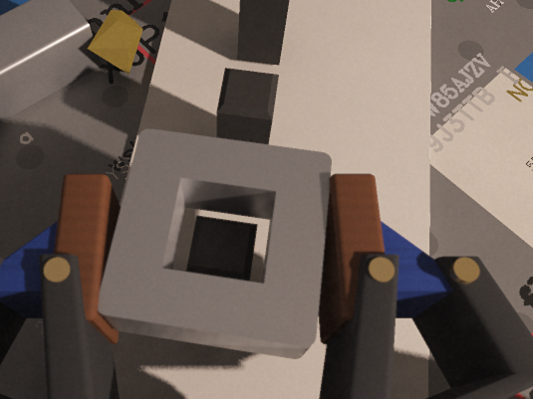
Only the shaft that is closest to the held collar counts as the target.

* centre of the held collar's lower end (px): x=220, y=253
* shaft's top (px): x=222, y=245
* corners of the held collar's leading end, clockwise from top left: x=149, y=161, x=320, y=185, x=303, y=360, x=109, y=329
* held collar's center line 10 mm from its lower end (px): x=220, y=236
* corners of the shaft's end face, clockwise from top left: x=202, y=219, x=250, y=226, x=243, y=272, x=193, y=265
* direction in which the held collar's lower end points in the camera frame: [0.00, 0.39, 0.92]
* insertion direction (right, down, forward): [0.00, 0.39, 0.92]
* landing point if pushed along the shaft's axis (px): x=220, y=255

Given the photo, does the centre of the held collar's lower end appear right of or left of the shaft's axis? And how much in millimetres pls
0 mm

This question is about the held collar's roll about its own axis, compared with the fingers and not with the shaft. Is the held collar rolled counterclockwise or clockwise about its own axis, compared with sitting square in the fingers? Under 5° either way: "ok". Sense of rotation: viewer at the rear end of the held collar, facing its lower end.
clockwise

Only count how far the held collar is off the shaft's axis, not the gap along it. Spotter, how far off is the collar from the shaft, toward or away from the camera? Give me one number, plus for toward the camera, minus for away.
+2 mm
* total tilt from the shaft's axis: 0°
